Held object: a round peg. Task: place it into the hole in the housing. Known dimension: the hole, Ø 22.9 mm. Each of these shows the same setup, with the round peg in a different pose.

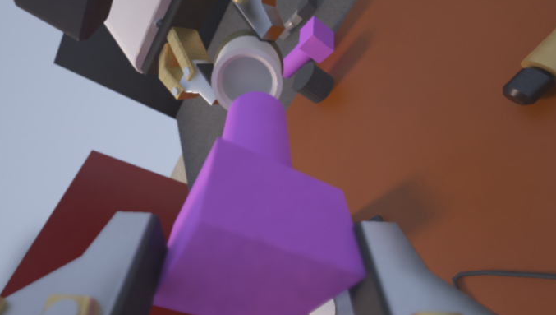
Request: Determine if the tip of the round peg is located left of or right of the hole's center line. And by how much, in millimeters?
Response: Right, 5.2 mm
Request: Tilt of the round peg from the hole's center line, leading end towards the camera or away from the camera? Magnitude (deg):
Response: Away, 1.1 degrees
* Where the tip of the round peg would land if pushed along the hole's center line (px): (258, 88)

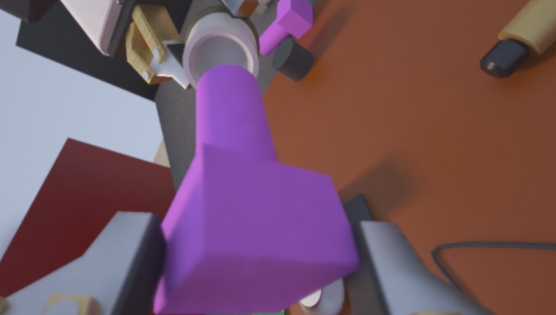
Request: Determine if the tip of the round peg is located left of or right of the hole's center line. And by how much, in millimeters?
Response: Right, 3.5 mm
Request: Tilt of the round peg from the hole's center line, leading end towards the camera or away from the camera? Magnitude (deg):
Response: Towards, 4.5 degrees
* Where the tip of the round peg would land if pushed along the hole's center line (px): (229, 61)

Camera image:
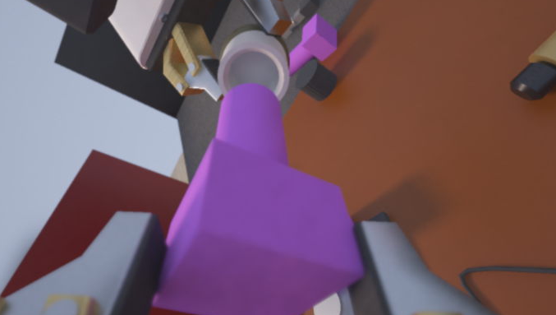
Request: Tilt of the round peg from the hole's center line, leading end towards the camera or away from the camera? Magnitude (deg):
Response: Towards, 2.0 degrees
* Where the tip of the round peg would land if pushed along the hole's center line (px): (253, 80)

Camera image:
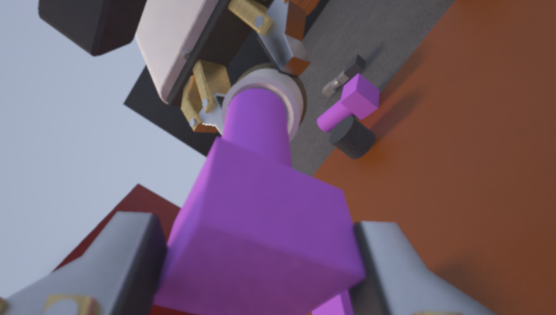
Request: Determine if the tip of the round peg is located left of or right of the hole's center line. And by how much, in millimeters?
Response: Right, 0.4 mm
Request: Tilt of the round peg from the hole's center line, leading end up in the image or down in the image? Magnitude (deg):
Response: Up, 11.2 degrees
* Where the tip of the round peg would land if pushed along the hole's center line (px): (260, 111)
